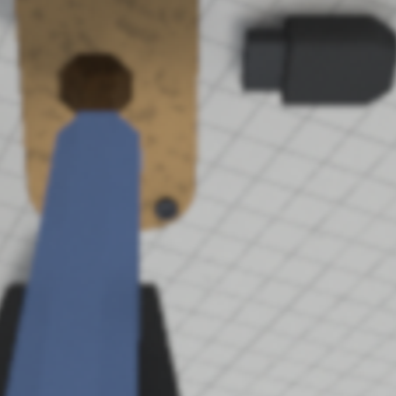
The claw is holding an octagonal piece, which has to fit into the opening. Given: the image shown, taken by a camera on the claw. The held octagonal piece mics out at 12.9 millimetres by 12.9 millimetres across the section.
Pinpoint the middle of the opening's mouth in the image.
(95, 86)

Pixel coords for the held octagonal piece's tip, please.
(99, 147)

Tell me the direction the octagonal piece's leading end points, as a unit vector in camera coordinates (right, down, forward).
[-0.02, -0.39, 0.92]

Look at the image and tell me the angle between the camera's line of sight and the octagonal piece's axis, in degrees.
28 degrees

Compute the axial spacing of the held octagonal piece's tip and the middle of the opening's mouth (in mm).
21 mm

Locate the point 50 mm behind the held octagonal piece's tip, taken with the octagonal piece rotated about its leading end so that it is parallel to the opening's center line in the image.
(74, 380)

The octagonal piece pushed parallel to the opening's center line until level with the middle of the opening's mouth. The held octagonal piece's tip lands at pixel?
(105, 86)

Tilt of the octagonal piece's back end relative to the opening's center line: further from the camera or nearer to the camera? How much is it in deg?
nearer, 2 degrees

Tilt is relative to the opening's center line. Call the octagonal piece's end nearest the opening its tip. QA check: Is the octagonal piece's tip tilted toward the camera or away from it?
The tip is tilted 2° away from the camera.
